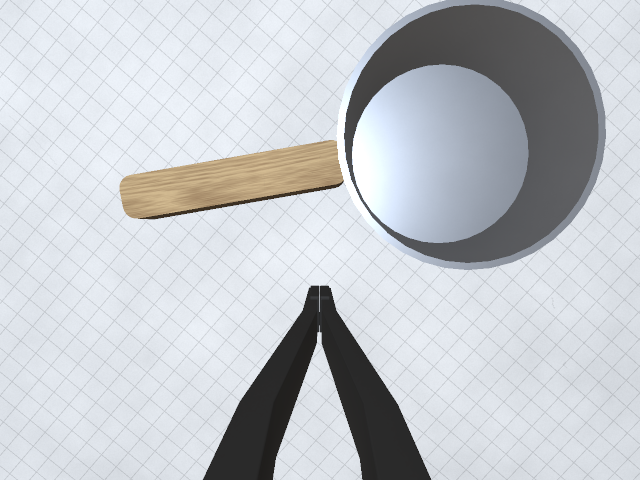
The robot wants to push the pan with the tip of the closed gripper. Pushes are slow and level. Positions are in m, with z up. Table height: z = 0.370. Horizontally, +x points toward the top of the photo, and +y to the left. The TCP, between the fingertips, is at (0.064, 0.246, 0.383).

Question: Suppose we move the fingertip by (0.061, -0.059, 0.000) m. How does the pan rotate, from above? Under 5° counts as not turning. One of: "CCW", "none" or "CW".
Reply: CCW

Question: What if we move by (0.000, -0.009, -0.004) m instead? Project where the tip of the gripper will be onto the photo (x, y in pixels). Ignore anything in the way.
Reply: (334, 300)

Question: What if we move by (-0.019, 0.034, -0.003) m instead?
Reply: (262, 332)

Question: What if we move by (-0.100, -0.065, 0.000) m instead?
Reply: (428, 466)
